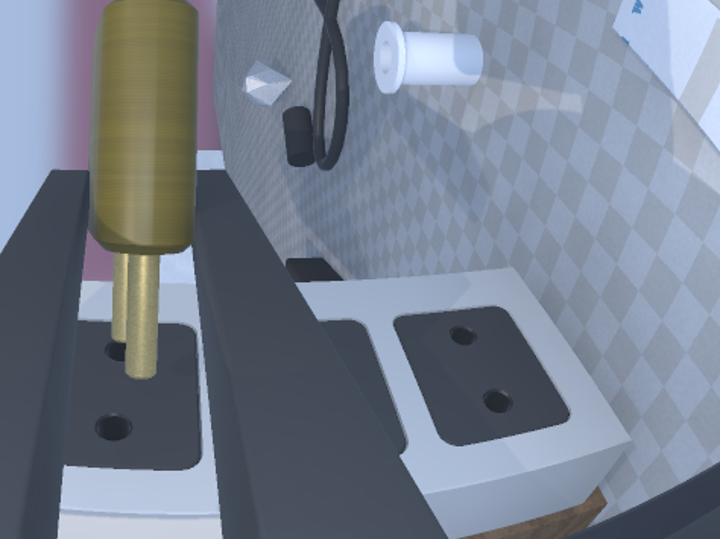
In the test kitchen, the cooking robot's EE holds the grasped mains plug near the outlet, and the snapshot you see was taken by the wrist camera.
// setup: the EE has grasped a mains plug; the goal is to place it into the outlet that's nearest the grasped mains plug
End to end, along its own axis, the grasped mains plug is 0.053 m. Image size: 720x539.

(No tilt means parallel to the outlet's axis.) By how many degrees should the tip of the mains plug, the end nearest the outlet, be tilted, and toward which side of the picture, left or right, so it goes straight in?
3° to the right
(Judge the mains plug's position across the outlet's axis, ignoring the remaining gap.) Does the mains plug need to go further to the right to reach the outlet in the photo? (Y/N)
N
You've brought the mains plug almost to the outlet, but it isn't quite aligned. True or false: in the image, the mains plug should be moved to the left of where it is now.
True
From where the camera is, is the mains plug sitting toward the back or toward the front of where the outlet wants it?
front
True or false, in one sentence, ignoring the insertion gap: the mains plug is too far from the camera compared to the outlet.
False, it is not too far from the camera.
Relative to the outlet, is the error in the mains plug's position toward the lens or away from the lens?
Toward the lens
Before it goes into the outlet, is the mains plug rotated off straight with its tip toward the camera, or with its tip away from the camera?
It's rotated with its tip toward the camera.
